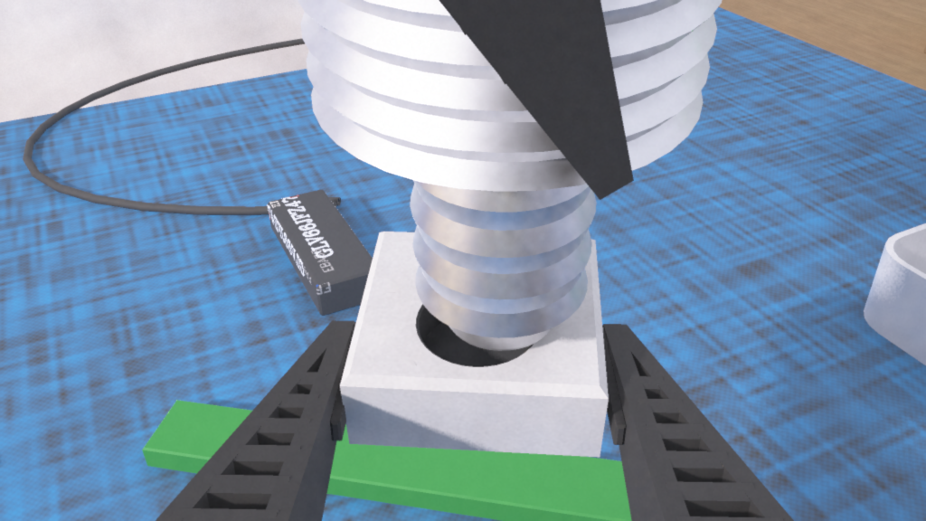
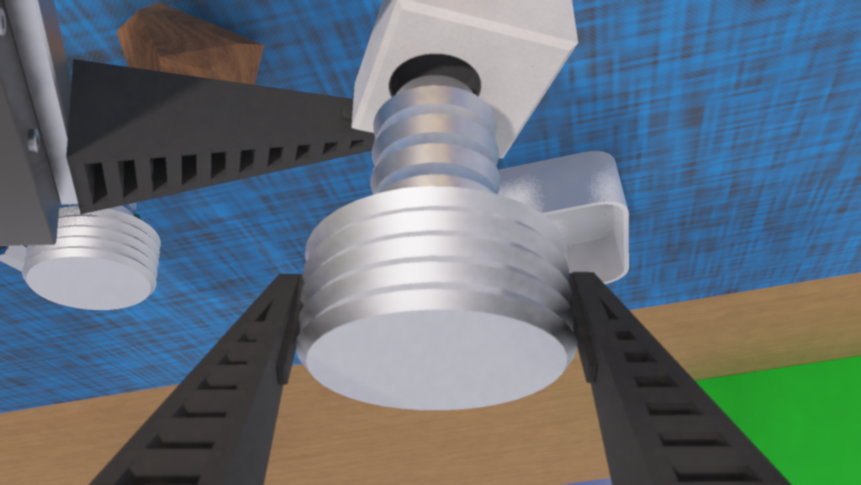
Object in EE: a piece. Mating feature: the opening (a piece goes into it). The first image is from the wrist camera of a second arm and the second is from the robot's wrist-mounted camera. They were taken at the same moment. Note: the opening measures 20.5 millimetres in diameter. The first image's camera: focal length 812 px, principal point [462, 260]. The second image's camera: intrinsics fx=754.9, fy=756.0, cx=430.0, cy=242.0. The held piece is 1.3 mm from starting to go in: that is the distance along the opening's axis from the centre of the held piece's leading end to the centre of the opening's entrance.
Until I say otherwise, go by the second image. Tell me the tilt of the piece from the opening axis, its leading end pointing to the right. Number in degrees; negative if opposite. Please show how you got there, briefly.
Leading end at [435, 103]
50 mm back along its center line: [436, 294]
If it were straight, that would be at [436, 294]
The difference has a component of 0.0 px to the left
At about 5.03 px/mm, that's 0.0 / 5.03 = 0.0 mm
Its tail end leans asin(0.0 / 50) = 0° that way
Final answer: 0
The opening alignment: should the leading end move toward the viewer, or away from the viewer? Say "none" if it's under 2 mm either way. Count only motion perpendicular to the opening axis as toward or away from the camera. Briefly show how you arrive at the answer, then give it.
The second image: leading end at [435, 103], opening at [434, 87]
The first image: leading end at [500, 311], opening at [478, 321]
Let g be the gap along the axis, d the offset away from the second image's camera, and s the offset to the right in the second image
s ≈ 0.0 mm
In the second image it looks 3.7 mm out along the axis: 0.73 g + 0.68 d = 3.7
In the first image it looks 3.8 mm across the axis (right is positive): 0.97 d - 0.25 s = 3.8
Solving: g = 1.4 mm, d = 3.9 mm
Final answer: toward
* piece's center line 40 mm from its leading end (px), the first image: [504, 100]
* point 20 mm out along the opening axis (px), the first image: [477, 227]
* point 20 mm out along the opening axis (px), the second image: [435, 156]
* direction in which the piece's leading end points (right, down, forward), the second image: [0.00, -0.85, 0.52]
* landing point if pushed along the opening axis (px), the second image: [434, 99]
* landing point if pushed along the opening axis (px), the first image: [500, 317]
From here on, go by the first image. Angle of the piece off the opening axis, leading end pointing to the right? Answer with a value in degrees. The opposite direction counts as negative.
0
